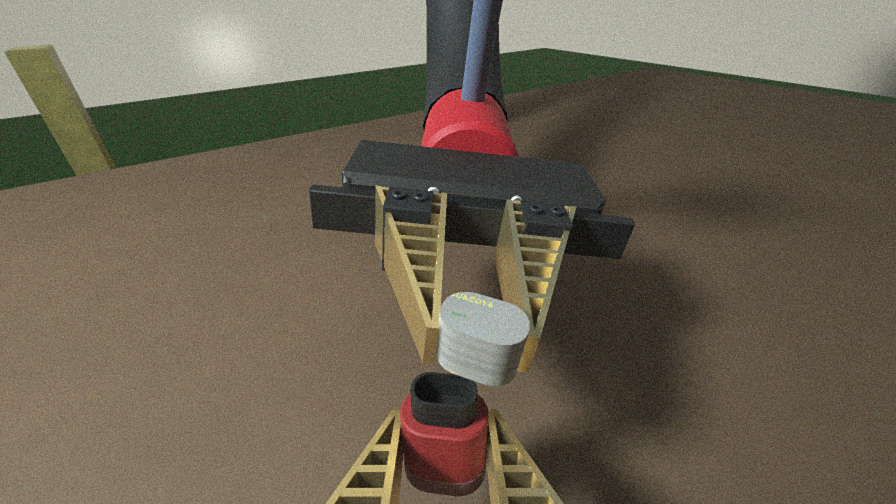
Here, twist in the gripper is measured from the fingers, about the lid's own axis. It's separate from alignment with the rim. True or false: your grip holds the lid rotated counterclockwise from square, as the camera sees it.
False
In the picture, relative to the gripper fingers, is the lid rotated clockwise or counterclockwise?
It's rotated clockwise.
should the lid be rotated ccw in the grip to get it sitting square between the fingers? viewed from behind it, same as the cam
yes
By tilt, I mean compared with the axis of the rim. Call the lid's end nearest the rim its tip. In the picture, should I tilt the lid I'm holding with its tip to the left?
No
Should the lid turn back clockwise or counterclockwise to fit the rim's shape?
counterclockwise
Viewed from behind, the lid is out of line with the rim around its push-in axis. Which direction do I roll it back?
Counterclockwise
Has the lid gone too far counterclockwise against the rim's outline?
No
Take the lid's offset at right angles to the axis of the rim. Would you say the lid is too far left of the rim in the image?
No
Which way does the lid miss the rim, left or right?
right
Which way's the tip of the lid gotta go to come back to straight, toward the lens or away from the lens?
Toward
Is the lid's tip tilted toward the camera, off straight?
No.
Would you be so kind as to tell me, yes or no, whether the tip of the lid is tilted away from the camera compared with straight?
Yes
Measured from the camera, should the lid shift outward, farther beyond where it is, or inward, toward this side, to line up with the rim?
Inward
